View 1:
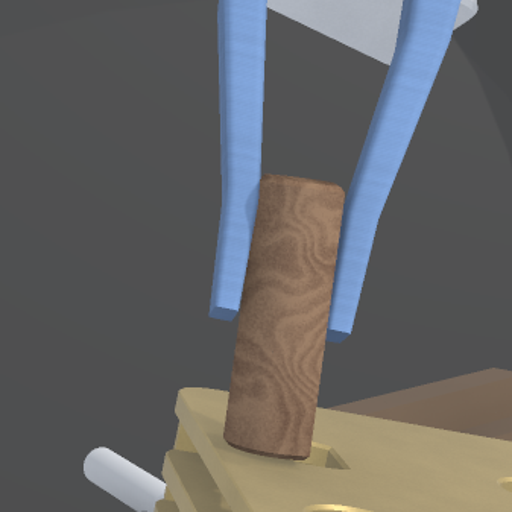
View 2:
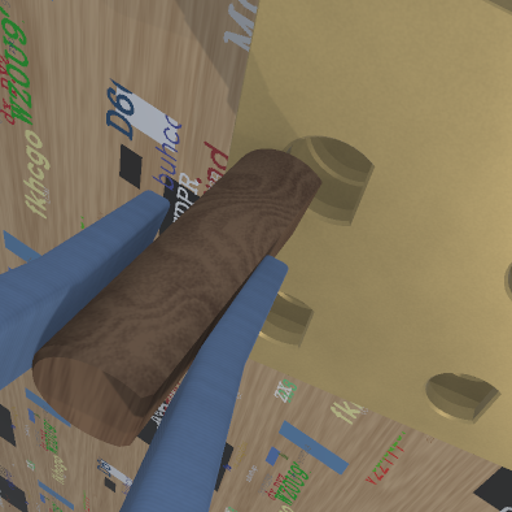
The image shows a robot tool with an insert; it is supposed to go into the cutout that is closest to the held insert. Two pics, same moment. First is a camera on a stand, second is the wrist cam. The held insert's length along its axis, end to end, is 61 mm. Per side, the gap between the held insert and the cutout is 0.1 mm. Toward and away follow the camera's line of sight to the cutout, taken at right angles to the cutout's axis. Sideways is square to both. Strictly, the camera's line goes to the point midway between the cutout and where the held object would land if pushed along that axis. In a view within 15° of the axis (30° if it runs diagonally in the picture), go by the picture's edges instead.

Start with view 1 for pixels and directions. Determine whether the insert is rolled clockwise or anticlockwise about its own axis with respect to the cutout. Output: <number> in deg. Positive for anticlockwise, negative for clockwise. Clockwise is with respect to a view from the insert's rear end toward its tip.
-7
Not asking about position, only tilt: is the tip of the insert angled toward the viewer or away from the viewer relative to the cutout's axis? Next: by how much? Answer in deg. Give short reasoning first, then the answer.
If it were straight, the insert would be seen about 78° from end-on
It's seen about 80° from end-on
Its rear end leans 80 - 78 = 2° away from the viewer, so its tip points toward the viewer
Final answer: toward, 2°
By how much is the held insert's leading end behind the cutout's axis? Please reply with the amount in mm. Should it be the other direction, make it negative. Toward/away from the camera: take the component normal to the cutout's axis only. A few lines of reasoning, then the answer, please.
View 1: tip at (275, 449), cutout at (308, 452)
View 2: tip at (284, 190), cutout at (330, 183)
Let g be the gap along the axis, d the offset away from view 1's camera, and s the offset to the right in view 1
s ≈ -7.6 mm
In view 1 it looks -1.0 mm out along the axis: 0.98 g + 0.2 d = -1.0
In view 2 it looks 7.2 mm out along the axis: 0.7 g - 0.71 d + 0.06 s = 7.2
Solving: g = 1.0 mm, d = -9.8 mm
Final answer: -9.8
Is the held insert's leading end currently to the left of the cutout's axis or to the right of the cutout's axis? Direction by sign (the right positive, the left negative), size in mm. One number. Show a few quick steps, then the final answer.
Tip at (275, 449), cutout at (308, 452)
Gap along the axis ≈ 1.0 mm
Pushed straight in, it lands at (274, 453)
Its miss has a component of 33.1 px to the left
Scale that way ≈ 4.36 px/mm
Offset = 33.1 / 4.36 = 7.6 mm
Final answer: -7.6
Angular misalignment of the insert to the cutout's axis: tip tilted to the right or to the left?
right
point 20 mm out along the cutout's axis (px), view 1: (326, 367)
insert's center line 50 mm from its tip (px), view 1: (305, 230)
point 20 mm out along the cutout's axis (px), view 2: (294, 240)
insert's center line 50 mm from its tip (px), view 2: (145, 350)
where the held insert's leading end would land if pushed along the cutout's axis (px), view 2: (286, 188)
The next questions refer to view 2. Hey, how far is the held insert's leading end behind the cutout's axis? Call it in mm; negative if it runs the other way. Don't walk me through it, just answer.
+9.5
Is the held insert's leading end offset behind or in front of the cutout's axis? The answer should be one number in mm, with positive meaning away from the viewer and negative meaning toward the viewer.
+9.5
